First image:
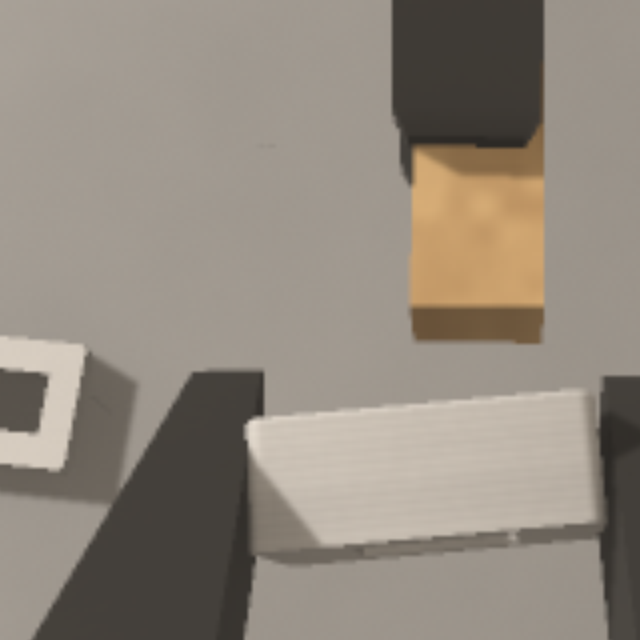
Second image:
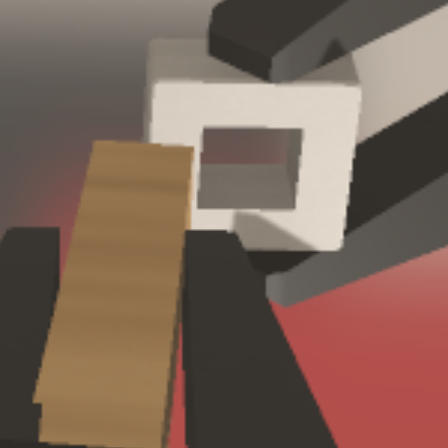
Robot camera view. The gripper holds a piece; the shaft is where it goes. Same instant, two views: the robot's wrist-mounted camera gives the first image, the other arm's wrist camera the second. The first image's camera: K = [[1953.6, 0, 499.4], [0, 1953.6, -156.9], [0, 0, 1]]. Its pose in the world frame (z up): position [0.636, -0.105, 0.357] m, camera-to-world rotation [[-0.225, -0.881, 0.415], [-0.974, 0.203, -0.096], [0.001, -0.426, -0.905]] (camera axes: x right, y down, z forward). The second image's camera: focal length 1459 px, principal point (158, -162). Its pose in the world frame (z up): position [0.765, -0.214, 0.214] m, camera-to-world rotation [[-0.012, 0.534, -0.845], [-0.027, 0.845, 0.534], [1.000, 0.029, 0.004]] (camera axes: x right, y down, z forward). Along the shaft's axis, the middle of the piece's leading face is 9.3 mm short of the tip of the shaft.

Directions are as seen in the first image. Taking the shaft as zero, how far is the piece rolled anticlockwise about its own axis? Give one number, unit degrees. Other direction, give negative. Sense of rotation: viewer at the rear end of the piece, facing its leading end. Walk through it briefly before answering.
Across its leading end, its midline runs from (266, 436) to (590, 407)
Matched to the shaft, that would run from (266, 435) to (590, 407)
So it's rolled about 2° anticlockwise
Answer: 2
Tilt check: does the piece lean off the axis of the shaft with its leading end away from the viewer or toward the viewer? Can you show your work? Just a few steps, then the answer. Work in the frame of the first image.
If it were straight, the piece would be seen about 77° from end-on
It's seen about 84° from end-on
Its rear end leans 84 - 77 = 7° away from the viewer, so its leading end points toward the viewer
Answer: Toward
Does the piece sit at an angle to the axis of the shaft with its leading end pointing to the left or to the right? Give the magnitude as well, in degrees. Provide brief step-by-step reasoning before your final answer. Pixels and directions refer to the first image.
Leading end at (428, 421)
10 mm back along its center line: (439, 584)
If it were straight, that would be at (424, 582)
The difference has a component of 14.9 px to the right
At about 15.79 px/mm, that's 14.9 / 15.79 = 0.9 mm
Its rear end leans asin(0.9 / 10) = 5° that way, so its leading end points to the left
Answer: Left, 5°
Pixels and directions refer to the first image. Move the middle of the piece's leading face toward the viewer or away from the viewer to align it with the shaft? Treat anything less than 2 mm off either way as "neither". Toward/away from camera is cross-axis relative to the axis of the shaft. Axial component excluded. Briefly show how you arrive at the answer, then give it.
The first image: leading end at (428, 421), shaft at (477, 324)
The second image: leading end at (249, 169), shaft at (143, 186)
Let g be the gap along the axis, d the offset away from the first image's camera, and s the offset to the right in the first image
s ≈ -3.2 mm
In the first image it looks 6.2 mm out along the axis: 0.96 g + 0.27 d = 6.2
In the second image it looks 10.5 mm across the axis (right is positive): -0.99 d - 0.14 s = 10.5
Solving: g = 9.3 mm, d = -10.2 mm
Answer: Away
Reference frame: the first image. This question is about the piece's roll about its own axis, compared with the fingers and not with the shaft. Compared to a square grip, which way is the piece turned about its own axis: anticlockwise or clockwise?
Anticlockwise
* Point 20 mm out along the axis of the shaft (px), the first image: (473, 619)
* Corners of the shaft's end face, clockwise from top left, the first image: (409, 305), (544, 306), (541, 343), (414, 342)
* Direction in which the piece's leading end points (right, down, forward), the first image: [-0.08, -0.92, 0.38]
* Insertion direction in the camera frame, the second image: [-0.08, 0.32, -0.94]
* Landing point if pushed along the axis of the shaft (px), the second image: (247, 220)
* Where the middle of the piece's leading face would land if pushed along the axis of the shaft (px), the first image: (432, 282)
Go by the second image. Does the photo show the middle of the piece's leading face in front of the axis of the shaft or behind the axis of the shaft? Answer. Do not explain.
Behind
